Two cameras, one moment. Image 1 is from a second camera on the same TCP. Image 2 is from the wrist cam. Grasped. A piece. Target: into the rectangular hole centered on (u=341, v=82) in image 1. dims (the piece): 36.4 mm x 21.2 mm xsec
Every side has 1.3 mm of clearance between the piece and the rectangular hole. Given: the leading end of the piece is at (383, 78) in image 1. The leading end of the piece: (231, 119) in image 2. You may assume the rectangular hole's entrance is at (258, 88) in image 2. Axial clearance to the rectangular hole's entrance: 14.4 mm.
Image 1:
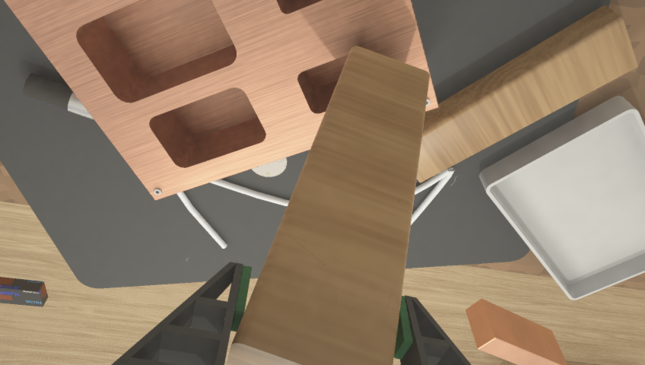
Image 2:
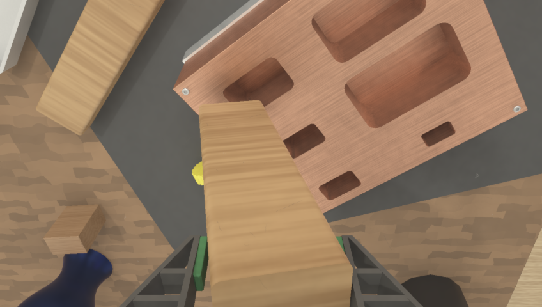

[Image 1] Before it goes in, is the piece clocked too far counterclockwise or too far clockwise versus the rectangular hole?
clockwise
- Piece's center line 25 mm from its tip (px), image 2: (236, 136)

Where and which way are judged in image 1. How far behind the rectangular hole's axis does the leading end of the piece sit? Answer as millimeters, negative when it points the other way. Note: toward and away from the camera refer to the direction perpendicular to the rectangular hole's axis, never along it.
-4

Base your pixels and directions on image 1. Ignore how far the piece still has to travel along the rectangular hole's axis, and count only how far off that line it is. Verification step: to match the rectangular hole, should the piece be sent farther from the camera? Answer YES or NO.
YES
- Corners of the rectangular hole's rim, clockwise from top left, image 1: (294, 74), (372, 45), (387, 90), (313, 116)
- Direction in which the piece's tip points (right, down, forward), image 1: [0.23, -0.67, 0.71]

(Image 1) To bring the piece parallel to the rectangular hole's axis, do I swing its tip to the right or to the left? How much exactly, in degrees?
15° left

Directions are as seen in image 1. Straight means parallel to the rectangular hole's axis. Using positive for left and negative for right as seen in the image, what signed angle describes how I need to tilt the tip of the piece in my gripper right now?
15°
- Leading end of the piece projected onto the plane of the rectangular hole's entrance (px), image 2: (233, 107)
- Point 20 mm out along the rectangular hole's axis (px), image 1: (343, 100)

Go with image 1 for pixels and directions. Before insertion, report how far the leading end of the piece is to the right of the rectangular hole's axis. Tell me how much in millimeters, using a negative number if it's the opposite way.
19

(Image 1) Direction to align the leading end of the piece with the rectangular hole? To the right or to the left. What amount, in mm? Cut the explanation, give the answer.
19 mm left

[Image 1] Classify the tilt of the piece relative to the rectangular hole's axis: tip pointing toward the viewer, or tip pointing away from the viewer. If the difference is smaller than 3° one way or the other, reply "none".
Toward

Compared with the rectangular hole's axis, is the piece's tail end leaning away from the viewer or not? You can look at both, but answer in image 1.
Yes
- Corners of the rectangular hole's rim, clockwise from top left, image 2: (220, 91), (272, 54), (296, 85), (245, 119)
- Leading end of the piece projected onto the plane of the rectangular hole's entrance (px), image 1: (380, 66)
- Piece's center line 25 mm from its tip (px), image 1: (375, 109)
